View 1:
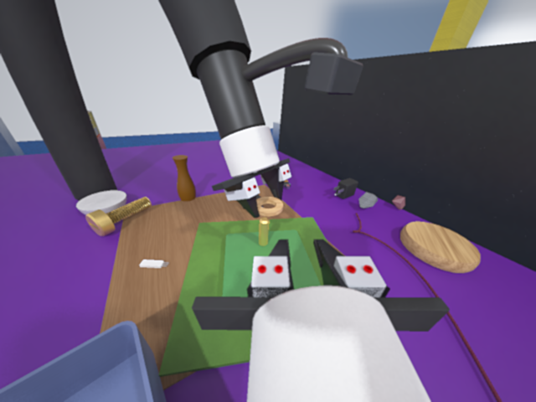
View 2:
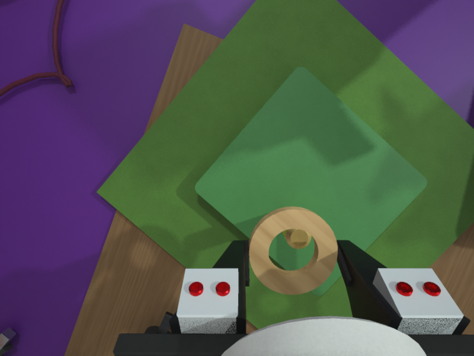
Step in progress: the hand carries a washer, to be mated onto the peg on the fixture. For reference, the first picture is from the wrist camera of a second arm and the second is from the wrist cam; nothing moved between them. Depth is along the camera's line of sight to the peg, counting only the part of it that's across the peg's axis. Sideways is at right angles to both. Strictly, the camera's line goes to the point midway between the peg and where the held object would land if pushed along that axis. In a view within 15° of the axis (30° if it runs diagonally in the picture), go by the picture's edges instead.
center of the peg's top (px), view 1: (264, 219)
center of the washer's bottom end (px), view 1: (268, 207)
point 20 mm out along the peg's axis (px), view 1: (265, 206)
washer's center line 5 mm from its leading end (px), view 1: (268, 204)
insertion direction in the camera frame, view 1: [-0.06, 0.85, 0.52]
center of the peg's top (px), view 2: (299, 237)
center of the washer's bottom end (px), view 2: (290, 247)
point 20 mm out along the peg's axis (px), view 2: (308, 252)
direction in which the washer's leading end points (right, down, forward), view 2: [-0.01, -0.13, 0.99]
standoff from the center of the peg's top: 14 mm
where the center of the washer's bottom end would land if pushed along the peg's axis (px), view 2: (286, 238)
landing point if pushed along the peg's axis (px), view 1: (267, 217)
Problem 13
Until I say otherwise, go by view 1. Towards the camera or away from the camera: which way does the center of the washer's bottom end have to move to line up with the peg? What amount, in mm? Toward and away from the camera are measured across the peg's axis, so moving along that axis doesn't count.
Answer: towards, 5 mm
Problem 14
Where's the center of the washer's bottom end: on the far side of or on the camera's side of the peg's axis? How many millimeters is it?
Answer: far side, 5 mm
